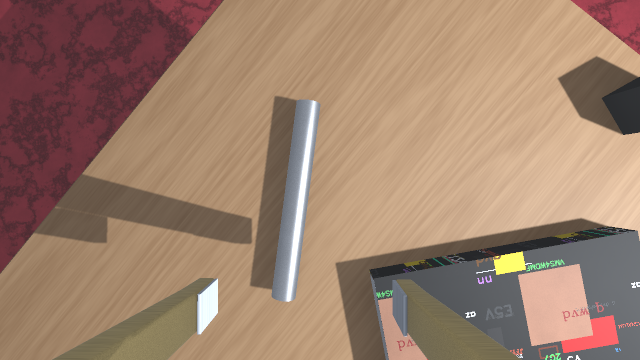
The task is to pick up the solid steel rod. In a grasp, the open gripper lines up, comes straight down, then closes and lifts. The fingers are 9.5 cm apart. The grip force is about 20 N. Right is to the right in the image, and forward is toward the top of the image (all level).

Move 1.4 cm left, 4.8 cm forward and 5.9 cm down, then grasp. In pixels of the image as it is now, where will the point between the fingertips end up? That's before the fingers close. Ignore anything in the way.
[291, 200]

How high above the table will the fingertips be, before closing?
1.9 cm

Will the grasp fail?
Yes.
